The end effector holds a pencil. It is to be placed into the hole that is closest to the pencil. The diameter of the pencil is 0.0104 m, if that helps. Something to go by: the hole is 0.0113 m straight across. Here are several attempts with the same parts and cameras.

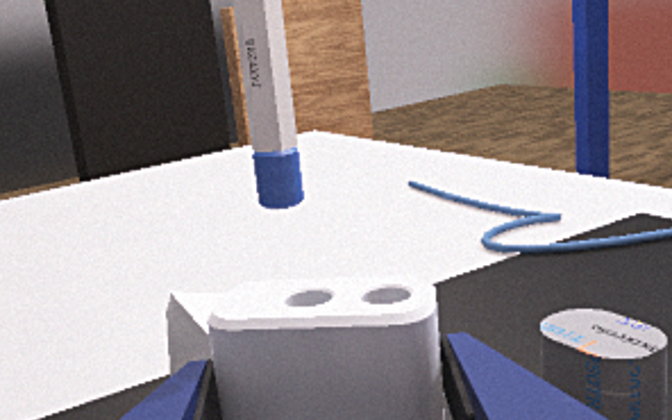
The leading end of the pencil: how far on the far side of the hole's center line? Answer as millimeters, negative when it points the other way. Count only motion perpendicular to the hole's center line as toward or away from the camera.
3.0

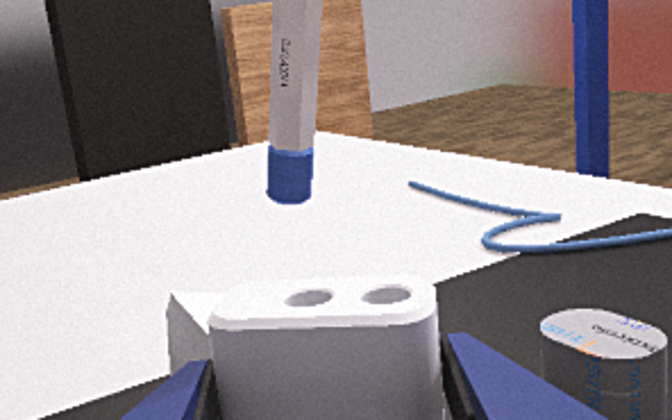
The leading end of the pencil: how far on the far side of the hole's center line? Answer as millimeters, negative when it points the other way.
5.6

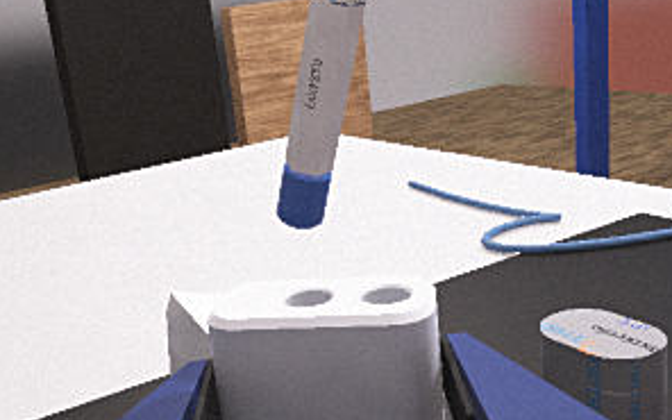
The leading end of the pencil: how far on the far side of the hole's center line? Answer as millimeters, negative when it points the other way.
-5.5
